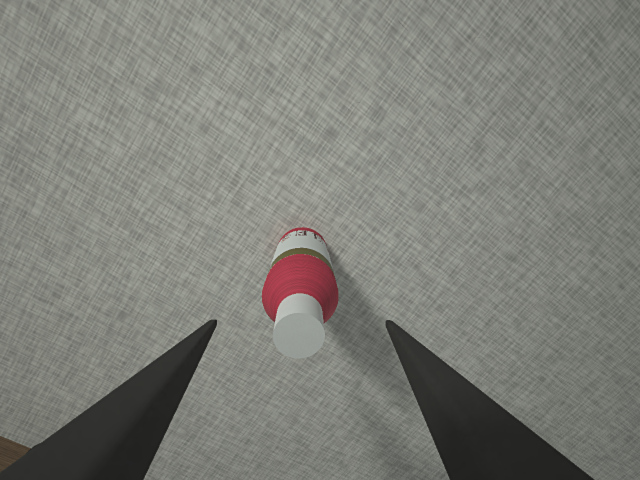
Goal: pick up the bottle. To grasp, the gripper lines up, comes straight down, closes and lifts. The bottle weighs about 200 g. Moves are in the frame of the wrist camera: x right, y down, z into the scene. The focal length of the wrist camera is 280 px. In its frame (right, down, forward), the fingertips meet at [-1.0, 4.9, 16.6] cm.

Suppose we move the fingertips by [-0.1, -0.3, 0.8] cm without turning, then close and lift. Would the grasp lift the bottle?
Yes

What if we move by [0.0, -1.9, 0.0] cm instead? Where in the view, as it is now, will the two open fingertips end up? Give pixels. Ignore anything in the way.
[216, 289] and [385, 290]

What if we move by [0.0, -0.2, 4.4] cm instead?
[239, 302] and [371, 303]
